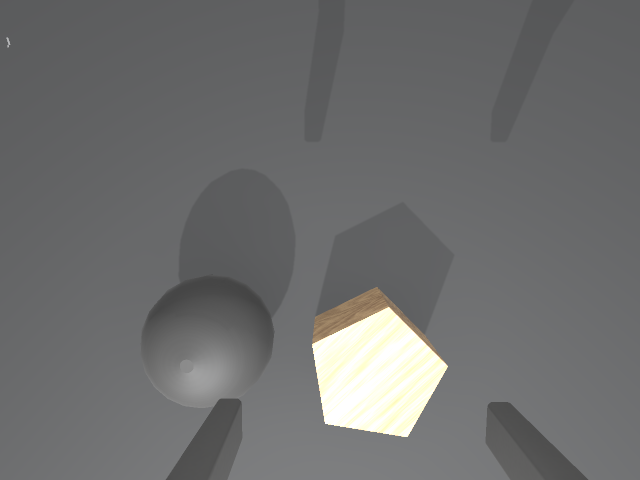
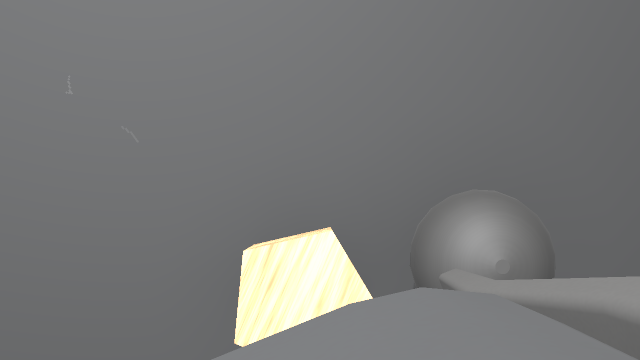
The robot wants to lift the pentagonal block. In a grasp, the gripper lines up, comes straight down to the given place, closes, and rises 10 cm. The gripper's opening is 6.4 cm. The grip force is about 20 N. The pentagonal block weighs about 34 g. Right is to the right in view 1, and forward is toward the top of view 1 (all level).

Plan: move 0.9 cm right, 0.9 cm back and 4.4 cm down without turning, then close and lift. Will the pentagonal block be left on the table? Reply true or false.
false

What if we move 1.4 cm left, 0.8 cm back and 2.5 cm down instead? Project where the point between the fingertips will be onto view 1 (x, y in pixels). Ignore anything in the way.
(314, 400)

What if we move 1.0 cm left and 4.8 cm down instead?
(325, 350)

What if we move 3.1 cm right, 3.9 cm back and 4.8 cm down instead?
(428, 443)

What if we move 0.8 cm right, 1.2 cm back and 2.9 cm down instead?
(379, 405)

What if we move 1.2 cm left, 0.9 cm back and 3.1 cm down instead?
(319, 394)

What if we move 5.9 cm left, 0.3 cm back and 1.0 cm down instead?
(155, 409)
